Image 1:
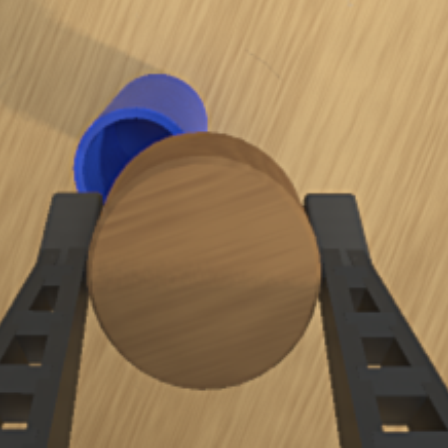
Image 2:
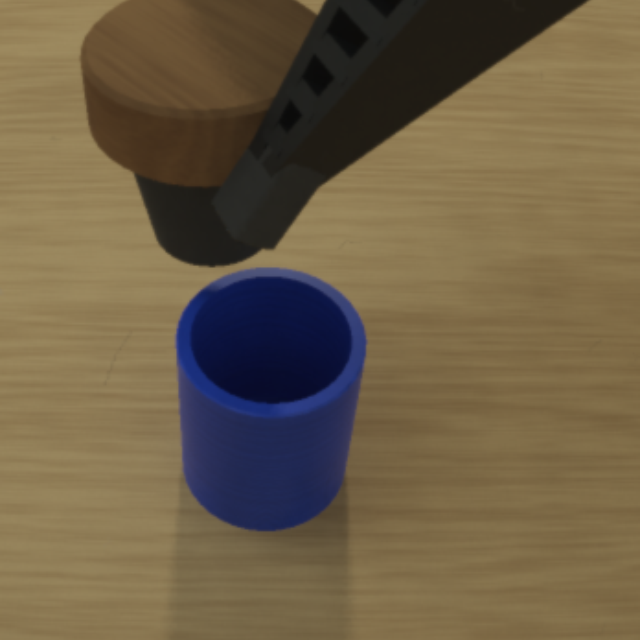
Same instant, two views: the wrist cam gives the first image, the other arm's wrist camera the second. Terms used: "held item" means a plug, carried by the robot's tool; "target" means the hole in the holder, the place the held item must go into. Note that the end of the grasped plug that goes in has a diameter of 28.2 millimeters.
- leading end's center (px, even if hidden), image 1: [203, 178]
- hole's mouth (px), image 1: [135, 171]
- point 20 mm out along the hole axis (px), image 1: [118, 207]
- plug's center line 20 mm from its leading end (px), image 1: [203, 219]
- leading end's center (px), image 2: [213, 225]
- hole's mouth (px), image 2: [271, 337]
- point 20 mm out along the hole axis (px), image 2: [275, 260]
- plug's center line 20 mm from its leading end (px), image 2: [210, 136]
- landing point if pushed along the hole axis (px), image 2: [213, 269]
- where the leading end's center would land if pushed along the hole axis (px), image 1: [205, 159]
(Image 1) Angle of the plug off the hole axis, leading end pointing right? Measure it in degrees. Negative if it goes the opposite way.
-4
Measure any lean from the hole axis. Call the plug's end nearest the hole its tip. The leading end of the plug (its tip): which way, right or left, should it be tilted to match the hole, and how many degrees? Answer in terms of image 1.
Right, 4°
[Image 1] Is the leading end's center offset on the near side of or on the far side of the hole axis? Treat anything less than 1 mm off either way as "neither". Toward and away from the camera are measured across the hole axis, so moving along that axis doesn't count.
near side
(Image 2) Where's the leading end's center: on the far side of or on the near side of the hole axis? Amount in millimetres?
15.9 mm to the far side
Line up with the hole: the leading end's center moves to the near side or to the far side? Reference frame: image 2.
near side
